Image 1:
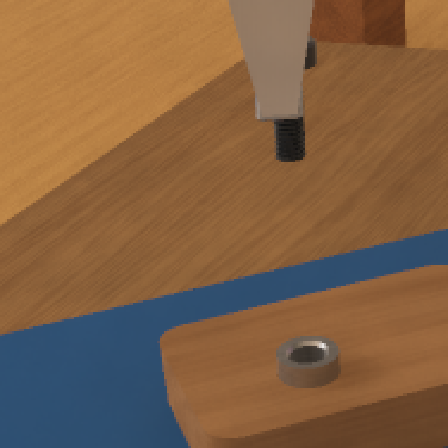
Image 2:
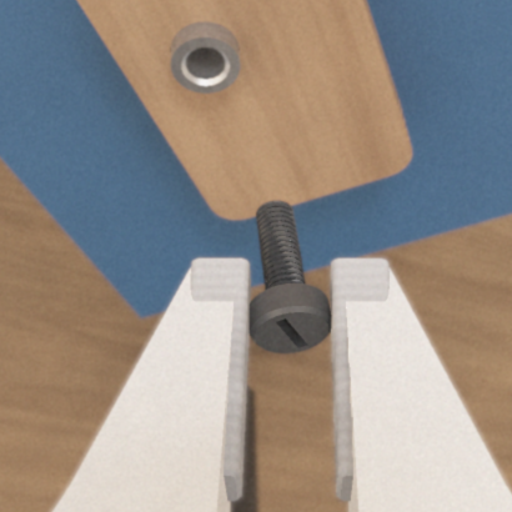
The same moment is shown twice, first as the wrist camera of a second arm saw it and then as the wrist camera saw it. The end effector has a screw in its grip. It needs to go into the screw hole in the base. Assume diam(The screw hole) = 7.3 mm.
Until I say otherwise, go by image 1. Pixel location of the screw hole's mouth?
(307, 351)
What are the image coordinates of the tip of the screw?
(290, 157)
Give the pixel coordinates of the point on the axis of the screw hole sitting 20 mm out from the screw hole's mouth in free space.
(300, 263)
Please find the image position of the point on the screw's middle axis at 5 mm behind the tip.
(289, 131)
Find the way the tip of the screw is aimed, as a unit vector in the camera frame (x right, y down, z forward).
[0.08, 0.85, 0.52]
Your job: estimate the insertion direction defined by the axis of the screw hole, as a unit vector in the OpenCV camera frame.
[0.10, 0.82, 0.56]
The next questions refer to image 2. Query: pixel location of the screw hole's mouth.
(205, 66)
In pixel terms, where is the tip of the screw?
(274, 212)
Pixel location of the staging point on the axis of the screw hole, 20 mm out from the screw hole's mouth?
(207, 140)
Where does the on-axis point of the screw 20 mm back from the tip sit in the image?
(290, 321)
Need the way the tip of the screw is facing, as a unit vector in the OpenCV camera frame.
[-0.13, -0.76, 0.64]
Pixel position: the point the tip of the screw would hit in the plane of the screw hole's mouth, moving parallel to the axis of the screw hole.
(260, 61)
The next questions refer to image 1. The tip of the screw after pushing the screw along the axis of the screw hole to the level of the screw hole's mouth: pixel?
(304, 326)
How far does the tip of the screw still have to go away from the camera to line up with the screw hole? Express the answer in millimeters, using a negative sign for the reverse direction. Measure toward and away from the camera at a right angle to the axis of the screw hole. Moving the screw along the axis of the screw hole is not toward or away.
-10
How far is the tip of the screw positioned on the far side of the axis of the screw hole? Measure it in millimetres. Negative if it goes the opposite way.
10
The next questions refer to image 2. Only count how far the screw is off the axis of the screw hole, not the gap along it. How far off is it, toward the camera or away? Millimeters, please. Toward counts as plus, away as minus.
+1 mm
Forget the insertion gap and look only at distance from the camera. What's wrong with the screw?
Too close to the camera.
